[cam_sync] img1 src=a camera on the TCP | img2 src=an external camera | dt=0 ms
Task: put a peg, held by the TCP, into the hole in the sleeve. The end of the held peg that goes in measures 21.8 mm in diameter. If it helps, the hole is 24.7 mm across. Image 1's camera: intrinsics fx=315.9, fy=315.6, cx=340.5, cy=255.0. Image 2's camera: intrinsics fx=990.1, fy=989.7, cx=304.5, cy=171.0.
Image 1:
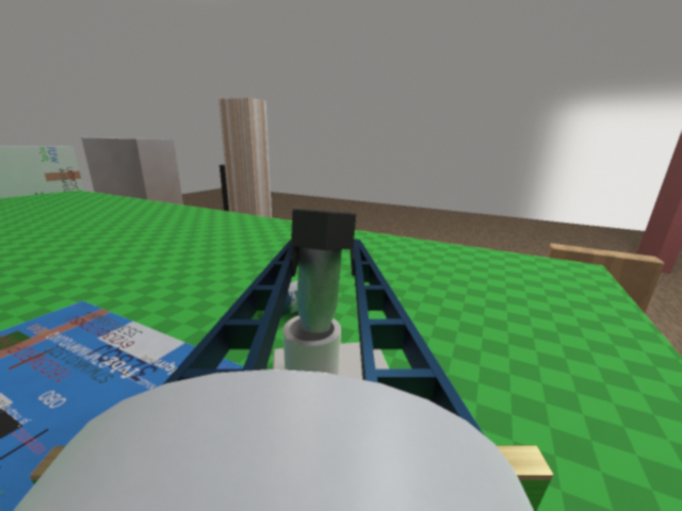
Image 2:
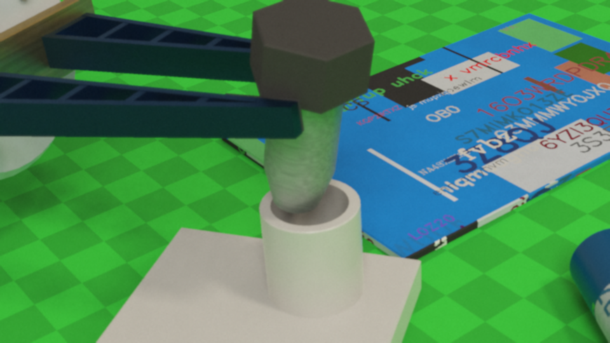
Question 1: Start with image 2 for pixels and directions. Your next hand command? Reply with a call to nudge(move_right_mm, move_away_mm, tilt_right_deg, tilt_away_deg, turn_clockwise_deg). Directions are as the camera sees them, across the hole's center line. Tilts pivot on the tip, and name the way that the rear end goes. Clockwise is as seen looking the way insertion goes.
nudge(4.0, 0.2, -8, 8, 0)
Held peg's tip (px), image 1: (315, 327)
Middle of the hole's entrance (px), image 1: (312, 327)
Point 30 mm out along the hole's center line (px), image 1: (311, 277)
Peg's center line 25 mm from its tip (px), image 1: (318, 281)
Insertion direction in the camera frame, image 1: [-0.02, 0.94, 0.34]
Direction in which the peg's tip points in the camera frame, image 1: [-0.07, 0.99, 0.15]
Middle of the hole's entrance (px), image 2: (309, 203)
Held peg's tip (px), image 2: (296, 197)
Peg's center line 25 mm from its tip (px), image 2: (302, 133)
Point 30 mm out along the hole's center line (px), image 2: (303, 118)
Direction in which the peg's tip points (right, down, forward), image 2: [-0.08, 0.78, 0.63]
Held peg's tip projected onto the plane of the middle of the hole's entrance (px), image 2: (296, 204)
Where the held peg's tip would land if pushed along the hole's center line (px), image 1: (315, 331)
